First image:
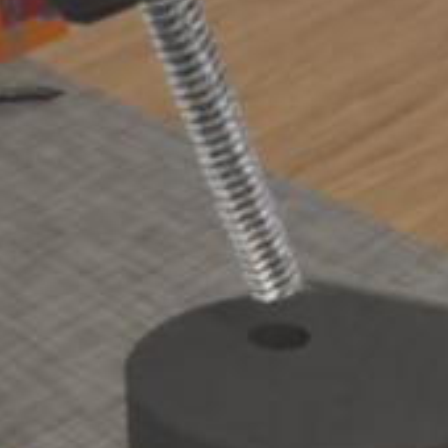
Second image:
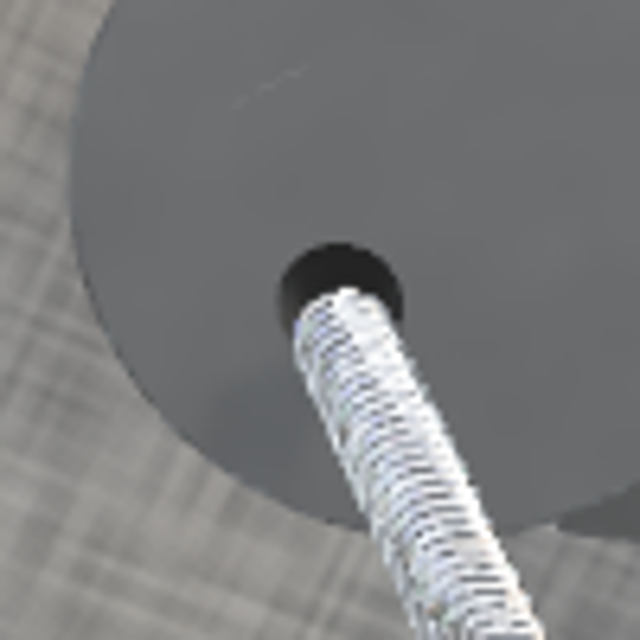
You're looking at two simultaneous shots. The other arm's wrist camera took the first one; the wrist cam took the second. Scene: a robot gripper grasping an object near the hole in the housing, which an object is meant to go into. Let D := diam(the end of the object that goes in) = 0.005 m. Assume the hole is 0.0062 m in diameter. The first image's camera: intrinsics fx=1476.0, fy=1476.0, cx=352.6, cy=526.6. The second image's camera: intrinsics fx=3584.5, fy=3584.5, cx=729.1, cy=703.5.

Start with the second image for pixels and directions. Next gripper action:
Swing the object's tail end 19° left and 11° toward the camera, pivoting on its tip. Then guide it straight in.
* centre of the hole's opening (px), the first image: (278, 336)
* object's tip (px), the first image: (277, 288)
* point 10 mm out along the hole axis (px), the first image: (280, 236)
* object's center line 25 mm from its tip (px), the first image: (185, 44)
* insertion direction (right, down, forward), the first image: [-0.04, 0.85, 0.52]
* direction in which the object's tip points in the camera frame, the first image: [0.27, 0.70, 0.66]
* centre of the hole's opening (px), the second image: (339, 304)
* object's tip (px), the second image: (340, 332)
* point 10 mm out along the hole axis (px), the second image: (327, 360)
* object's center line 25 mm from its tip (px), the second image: (473, 619)
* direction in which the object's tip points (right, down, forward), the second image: [-0.31, -0.57, 0.76]
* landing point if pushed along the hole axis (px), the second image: (347, 305)
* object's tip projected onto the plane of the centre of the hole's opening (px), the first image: (276, 337)
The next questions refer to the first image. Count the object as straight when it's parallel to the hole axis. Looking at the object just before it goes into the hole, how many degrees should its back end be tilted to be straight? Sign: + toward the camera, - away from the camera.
-11°
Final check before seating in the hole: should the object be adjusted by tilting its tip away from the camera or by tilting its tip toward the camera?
It should be adjusted by tilting its tip 11° toward the camera.
